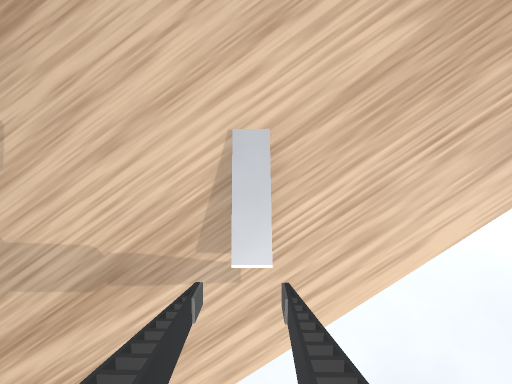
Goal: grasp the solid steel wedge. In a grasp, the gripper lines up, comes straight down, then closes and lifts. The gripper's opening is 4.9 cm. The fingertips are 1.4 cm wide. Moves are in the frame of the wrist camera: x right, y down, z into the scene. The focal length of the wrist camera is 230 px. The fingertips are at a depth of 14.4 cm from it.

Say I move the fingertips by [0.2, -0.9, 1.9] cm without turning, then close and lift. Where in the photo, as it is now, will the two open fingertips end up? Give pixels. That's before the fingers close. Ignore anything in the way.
[211, 268] and [280, 269]

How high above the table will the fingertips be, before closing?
0.9 cm

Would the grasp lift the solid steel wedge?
No.
